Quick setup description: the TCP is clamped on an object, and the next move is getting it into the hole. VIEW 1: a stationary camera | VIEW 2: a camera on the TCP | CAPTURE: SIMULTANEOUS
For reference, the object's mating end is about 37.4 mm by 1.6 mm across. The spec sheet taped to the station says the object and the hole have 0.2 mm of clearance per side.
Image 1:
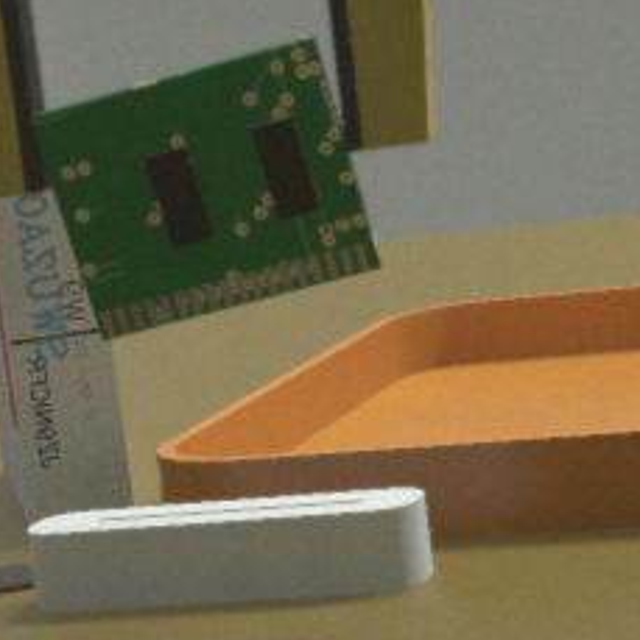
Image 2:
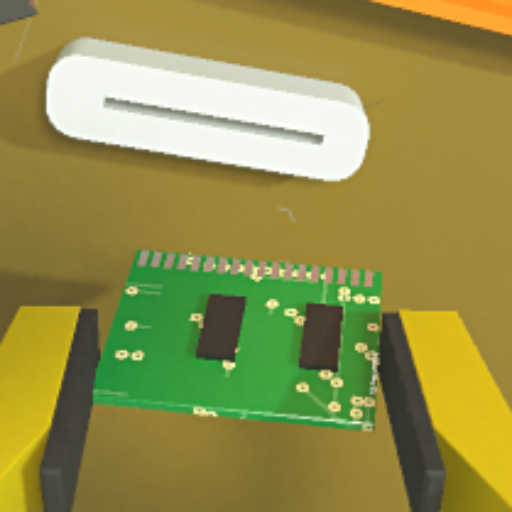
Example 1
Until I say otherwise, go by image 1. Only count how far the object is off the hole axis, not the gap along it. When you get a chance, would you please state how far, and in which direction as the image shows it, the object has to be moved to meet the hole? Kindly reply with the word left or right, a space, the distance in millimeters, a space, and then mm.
left 5 mm

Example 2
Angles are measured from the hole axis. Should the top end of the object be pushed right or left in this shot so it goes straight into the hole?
Right.

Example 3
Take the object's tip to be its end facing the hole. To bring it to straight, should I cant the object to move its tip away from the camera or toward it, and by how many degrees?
Tip toward the camera, 11.3°

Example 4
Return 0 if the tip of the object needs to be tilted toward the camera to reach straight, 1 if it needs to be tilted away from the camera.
0

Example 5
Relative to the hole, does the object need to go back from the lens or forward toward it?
Back from the lens, 13 mm.
